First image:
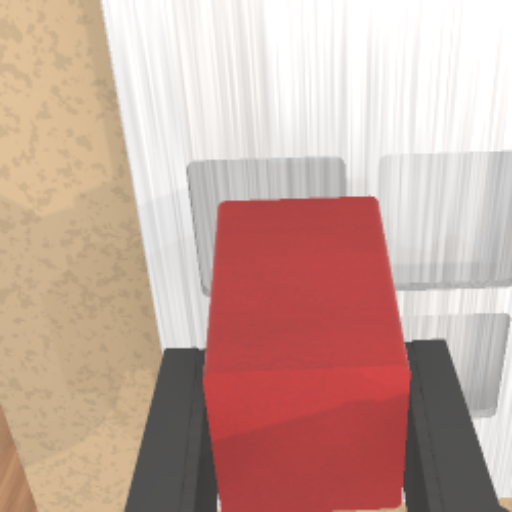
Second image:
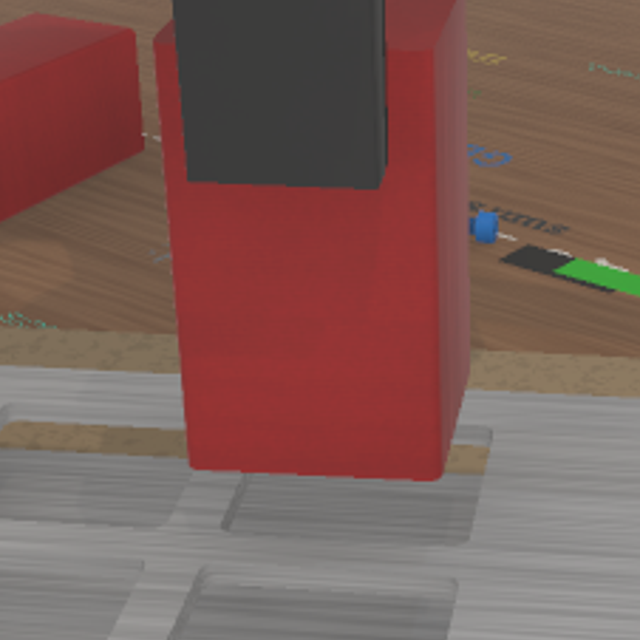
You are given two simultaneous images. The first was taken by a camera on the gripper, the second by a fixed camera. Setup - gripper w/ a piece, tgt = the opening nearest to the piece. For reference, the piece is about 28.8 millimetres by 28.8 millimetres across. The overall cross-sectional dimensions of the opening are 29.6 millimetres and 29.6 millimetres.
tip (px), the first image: (300, 269)
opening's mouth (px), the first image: (269, 231)
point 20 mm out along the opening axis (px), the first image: (269, 286)
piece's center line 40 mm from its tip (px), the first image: (307, 406)
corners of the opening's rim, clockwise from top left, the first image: (185, 160), (344, 155), (344, 293), (202, 298)
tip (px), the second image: (336, 414)
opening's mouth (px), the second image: (363, 476)
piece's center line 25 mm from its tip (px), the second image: (327, 218)
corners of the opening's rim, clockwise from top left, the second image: (271, 414), (495, 426), (467, 547), (216, 532)
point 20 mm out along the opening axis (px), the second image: (358, 329)
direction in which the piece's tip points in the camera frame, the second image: [0.00, 0.91, 0.42]
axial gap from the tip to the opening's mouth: 12 mm
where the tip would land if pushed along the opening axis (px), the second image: (339, 499)
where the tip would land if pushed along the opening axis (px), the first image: (299, 238)
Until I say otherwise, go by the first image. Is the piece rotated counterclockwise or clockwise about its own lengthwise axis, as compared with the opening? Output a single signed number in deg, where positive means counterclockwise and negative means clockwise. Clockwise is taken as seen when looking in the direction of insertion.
0
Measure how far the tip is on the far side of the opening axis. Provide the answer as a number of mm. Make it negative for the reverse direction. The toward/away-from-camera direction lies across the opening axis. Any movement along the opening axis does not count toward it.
2
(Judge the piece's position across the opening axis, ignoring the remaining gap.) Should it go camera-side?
Yes.
